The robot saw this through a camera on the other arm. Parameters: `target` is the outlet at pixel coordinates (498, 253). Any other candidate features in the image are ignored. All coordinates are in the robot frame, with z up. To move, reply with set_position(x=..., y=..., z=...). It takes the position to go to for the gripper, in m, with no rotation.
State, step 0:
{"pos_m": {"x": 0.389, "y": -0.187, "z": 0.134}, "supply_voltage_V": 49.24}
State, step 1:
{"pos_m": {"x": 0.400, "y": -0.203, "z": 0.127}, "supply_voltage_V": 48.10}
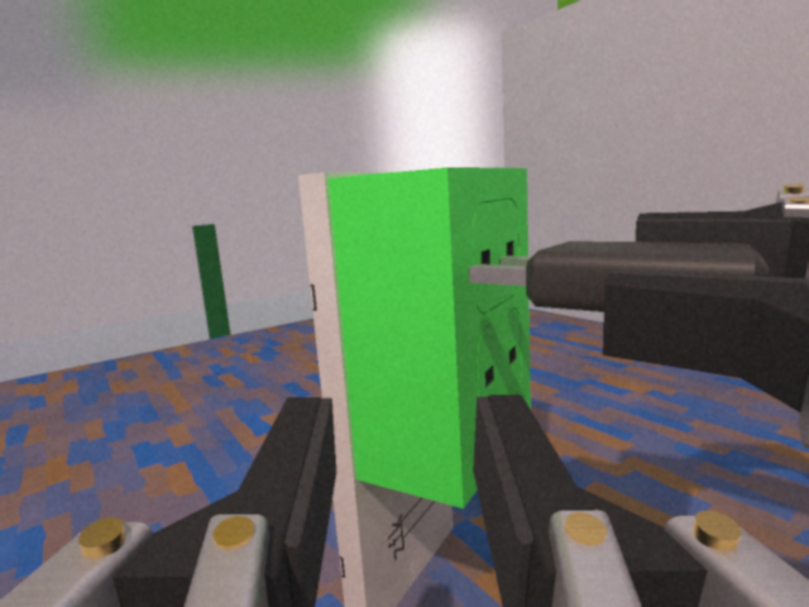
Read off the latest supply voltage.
48.10 V
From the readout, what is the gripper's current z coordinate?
0.127
